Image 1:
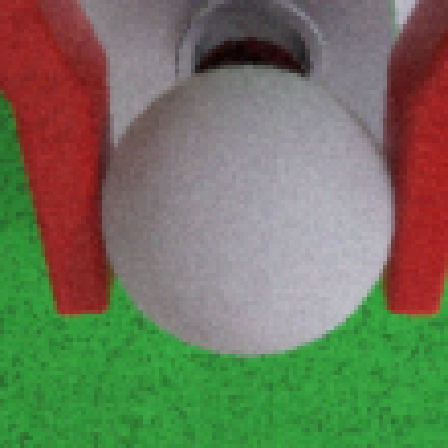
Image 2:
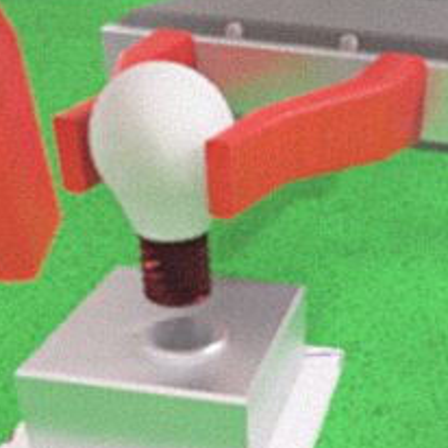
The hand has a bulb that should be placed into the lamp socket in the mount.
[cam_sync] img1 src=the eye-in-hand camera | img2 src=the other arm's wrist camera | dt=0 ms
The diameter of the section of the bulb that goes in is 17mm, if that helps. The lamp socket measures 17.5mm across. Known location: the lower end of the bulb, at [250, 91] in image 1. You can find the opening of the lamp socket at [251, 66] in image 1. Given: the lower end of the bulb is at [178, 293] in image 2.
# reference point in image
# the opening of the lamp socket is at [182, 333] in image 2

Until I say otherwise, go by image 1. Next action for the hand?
It's lined up and straight, so slide it straight in.
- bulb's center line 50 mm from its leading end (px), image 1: [246, 276]
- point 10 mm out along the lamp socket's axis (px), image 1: [251, 90]
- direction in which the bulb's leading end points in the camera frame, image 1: [0.01, -0.69, 0.73]
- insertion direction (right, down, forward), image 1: [0.00, -0.68, 0.73]
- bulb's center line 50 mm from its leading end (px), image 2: [157, 73]
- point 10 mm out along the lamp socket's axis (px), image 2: [179, 296]
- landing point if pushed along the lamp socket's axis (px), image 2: [181, 332]
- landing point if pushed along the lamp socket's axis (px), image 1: [249, 66]
